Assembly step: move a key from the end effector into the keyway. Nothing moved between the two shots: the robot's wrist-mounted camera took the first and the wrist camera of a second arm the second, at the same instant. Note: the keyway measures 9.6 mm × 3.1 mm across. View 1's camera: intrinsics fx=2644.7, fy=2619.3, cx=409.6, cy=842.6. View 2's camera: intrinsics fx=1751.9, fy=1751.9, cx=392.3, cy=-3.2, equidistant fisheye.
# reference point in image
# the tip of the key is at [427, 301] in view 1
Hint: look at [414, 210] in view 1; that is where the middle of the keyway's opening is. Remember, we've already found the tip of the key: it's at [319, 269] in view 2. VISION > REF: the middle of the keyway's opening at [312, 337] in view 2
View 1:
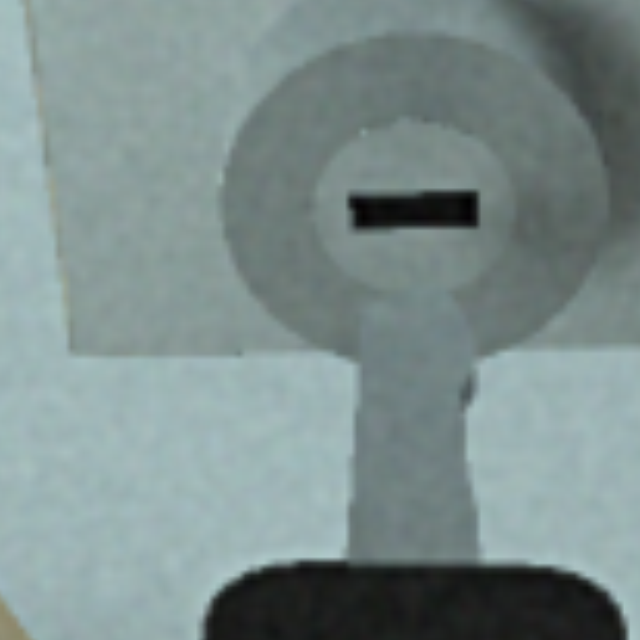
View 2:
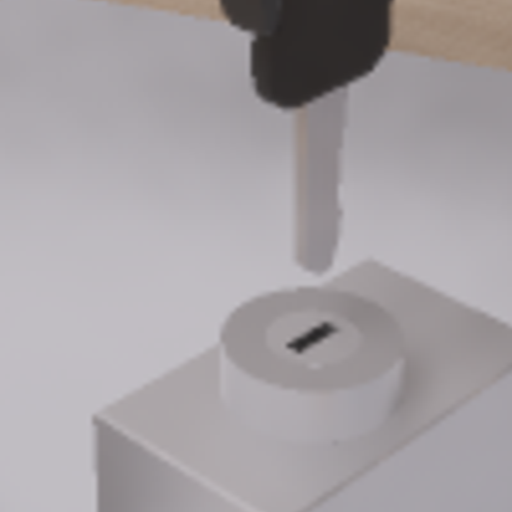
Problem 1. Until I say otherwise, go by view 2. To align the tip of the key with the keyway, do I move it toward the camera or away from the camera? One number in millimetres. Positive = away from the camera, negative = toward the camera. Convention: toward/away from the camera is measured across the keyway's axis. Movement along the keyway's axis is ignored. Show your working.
View 2: tip at [319, 269], keyway at [312, 337]
View 1: tip at [427, 301], keyway at [414, 210]
Let g be the gap along the axis, d the offset away from view 2's camera, and s the offset to the right in view 2
s ≈ 0.6 mm
In view 2 it looks 10.4 mm out along the axis: 0.82 g + 0.57 d = 10.4
In view 1 it looks 6.3 mm out along the axis: 0.52 g - 0.57 d + 0.64 s = 6.3
Solving: g = 12.2 mm, d = 0.7 mm
Final answer: -0.7
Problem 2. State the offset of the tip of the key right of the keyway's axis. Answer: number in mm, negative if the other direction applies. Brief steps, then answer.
Tip at [319, 269], keyway at [312, 337]
Gap along the axis ≈ 12.1 mm
Pushed straight in, it lands at [316, 335]
Its miss has a component of 3.7 px right
Scale that way ≈ 6.42 px/mm
Offset = 3.7 / 6.42 = 0.6 mm
Final answer: 0.6
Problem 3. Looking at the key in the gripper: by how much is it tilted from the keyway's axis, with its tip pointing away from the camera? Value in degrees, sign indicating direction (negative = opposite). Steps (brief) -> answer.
If it were straight, the key would be seen about 58° from end-on
It's seen about 57° from end-on
Its tail end leans 58 - 57 = 1° toward the camera, so its tip points away from the camera
Final answer: 1
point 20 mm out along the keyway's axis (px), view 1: [414, 365]
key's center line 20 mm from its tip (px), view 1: [420, 473]
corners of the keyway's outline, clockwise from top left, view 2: [284, 345], [325, 321], [340, 329], [299, 354]
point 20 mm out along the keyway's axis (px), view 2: [316, 227]
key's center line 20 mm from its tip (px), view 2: [321, 156]
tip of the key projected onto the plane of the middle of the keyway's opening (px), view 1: [426, 210]
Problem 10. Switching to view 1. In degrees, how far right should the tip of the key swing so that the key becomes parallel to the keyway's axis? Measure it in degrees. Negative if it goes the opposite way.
-1
